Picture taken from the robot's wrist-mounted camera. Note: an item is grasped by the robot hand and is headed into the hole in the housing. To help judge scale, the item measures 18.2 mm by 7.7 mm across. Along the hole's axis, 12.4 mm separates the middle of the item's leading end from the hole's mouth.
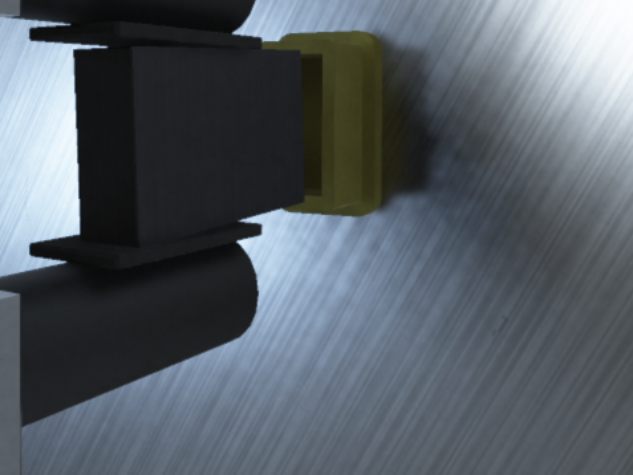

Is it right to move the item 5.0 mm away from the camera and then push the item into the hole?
No. Tilt the item's rear end 3° up in the image and 6° toward the camera, pivoting on its leading end. Then make that move, and guide it straight in.

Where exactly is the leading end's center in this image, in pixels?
[277, 125]

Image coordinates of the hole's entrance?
[293, 124]

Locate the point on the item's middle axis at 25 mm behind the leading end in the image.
[112, 145]

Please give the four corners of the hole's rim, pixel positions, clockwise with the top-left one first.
[265, 54], [322, 53], [321, 196], [264, 193]

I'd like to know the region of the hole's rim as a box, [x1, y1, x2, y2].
[264, 53, 322, 196]

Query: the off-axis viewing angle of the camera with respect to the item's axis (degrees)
37°

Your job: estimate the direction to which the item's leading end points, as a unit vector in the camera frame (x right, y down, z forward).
[0.47, -0.04, 0.88]
